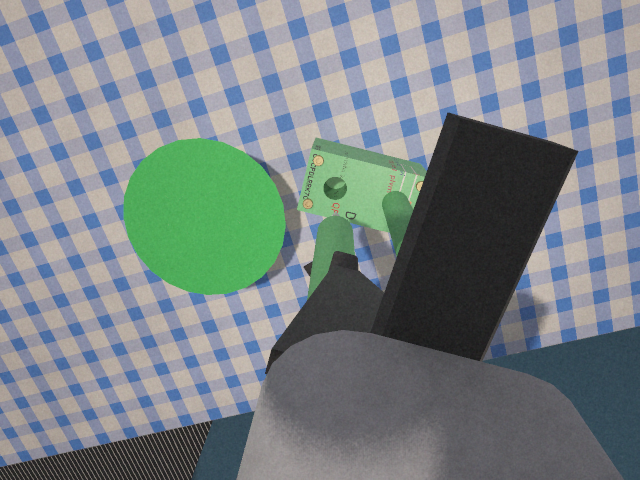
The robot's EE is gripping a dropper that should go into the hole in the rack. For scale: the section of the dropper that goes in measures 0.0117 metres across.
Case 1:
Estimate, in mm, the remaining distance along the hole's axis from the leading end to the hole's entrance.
Can't tell exactly from nearly end-on: about 26 to 55 mm. A look from the side would help.
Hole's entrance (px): x=335, y=188
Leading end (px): x=335, y=214
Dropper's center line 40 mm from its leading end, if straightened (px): x=334, y=242
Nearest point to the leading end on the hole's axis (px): x=333, y=211
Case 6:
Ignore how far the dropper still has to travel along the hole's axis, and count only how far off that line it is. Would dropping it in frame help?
No
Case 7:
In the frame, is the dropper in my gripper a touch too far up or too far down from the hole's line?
down
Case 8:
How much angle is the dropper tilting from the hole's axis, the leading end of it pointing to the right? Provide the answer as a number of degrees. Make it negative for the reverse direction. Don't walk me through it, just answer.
0
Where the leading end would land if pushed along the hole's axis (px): x=336, y=190
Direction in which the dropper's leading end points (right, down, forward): [0.05, -0.32, 0.95]
